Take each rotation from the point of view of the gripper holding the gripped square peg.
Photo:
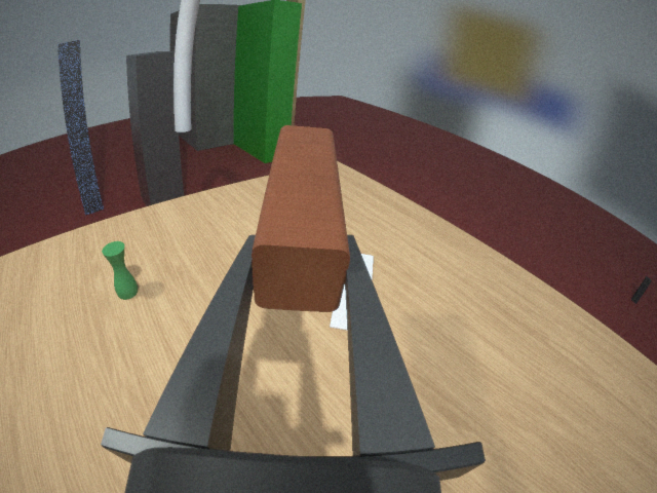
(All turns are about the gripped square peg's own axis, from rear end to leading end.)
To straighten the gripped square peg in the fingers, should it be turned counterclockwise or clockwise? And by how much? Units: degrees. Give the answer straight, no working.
Counterclockwise, 6.2°
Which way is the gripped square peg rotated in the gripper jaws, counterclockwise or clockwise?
Clockwise
